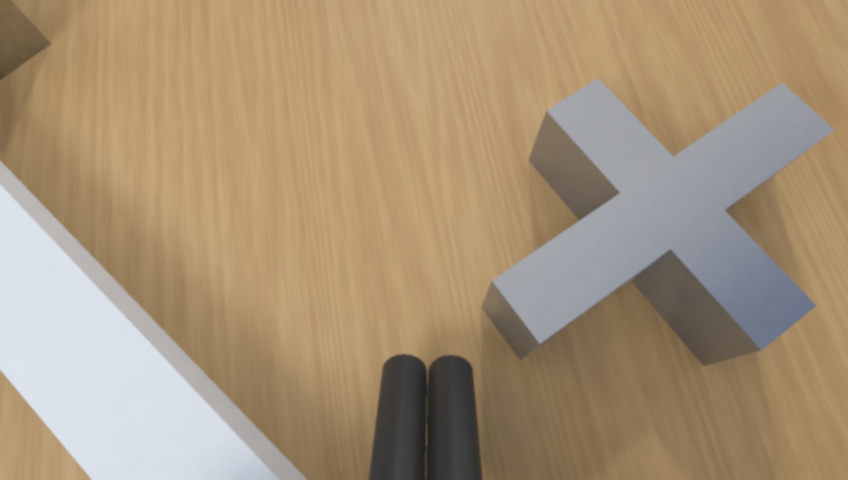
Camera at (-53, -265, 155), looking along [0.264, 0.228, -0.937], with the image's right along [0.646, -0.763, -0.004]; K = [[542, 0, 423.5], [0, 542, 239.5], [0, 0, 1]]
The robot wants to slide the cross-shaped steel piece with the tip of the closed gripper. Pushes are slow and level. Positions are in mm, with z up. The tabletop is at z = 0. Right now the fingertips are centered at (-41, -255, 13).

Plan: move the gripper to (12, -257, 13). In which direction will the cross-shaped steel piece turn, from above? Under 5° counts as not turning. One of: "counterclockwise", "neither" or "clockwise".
clockwise
